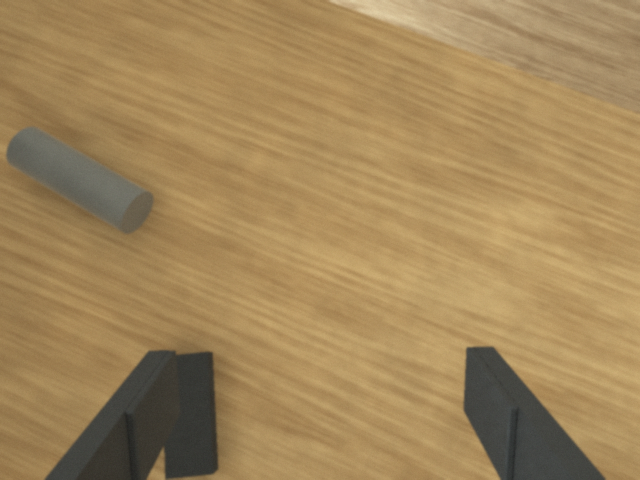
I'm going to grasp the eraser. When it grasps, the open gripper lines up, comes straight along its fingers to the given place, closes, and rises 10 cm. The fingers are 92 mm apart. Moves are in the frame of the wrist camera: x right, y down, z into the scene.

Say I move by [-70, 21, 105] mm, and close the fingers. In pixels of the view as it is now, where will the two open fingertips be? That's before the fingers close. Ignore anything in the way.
[102, 364] and [276, 363]

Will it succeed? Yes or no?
Yes
